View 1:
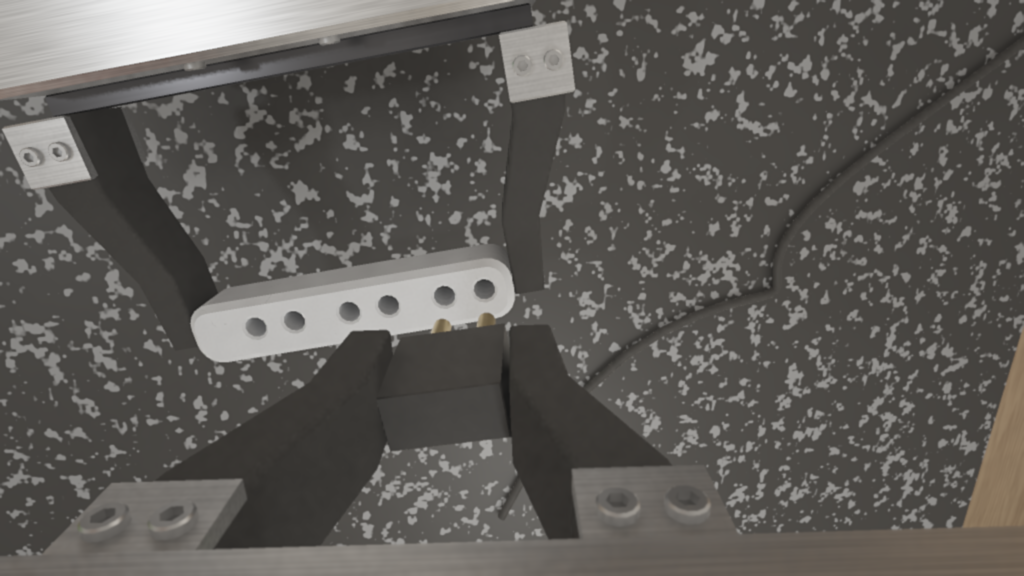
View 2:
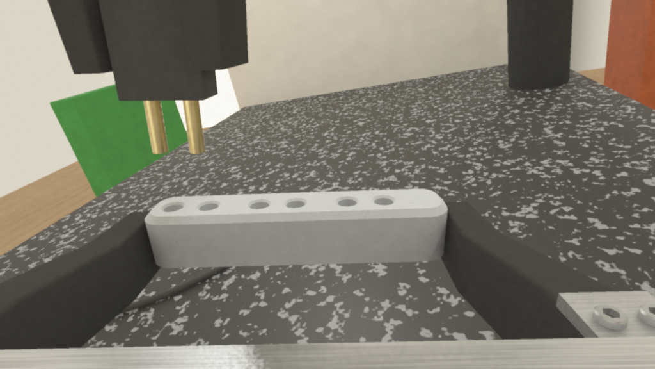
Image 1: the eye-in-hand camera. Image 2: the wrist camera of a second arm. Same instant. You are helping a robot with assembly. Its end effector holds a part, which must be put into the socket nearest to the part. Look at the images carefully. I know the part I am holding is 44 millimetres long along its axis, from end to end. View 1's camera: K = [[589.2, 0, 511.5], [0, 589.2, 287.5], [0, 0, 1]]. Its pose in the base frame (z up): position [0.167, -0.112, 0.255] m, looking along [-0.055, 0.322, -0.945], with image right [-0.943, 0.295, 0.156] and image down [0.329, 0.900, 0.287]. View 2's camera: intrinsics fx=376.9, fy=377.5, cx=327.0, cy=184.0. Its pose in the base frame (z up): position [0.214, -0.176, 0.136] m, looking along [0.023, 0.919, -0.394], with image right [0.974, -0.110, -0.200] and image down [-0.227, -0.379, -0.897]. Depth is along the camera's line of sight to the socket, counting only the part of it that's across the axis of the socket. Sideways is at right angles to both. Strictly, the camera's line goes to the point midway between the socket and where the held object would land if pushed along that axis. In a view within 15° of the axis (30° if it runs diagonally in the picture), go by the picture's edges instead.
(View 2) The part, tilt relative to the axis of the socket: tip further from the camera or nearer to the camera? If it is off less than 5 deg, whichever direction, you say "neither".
neither
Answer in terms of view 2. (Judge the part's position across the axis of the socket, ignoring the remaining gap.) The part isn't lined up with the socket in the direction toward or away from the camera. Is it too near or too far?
Too far
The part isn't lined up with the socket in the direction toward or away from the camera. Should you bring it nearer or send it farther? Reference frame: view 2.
Nearer
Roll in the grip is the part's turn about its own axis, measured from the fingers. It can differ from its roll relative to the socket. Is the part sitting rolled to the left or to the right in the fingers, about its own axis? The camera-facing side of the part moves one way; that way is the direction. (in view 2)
right
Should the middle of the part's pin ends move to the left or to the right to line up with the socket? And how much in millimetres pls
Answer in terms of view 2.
0 mm
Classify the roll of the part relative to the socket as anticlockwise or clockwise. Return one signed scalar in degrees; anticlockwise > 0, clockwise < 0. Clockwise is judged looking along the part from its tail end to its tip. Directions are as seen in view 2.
-0.8
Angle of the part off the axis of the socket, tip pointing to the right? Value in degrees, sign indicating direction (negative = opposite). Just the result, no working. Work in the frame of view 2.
-2.6
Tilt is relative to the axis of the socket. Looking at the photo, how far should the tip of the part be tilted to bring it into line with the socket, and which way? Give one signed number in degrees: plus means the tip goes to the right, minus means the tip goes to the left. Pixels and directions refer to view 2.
2.6°
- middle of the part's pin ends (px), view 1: [464, 323]
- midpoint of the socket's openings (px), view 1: [464, 293]
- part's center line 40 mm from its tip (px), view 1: [445, 408]
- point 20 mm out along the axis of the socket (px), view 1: [458, 319]
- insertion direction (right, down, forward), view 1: [0.00, -0.34, 0.94]
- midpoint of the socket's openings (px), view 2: [190, 206]
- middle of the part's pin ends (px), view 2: [179, 151]
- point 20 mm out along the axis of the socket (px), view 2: [179, 148]
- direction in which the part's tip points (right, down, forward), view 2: [0.01, 0.94, 0.35]
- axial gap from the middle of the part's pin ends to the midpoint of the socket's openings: 18 mm
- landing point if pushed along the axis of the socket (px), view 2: [189, 203]
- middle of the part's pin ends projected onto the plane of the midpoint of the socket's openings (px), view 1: [469, 299]
